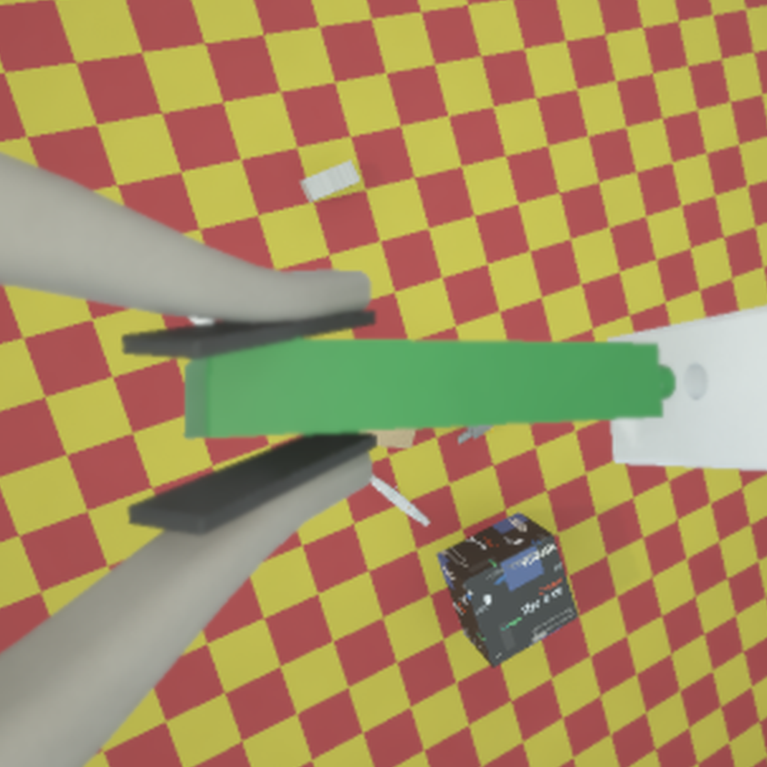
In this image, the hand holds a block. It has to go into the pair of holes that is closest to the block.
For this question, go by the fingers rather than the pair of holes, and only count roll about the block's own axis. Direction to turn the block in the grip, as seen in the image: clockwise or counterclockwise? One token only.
clockwise
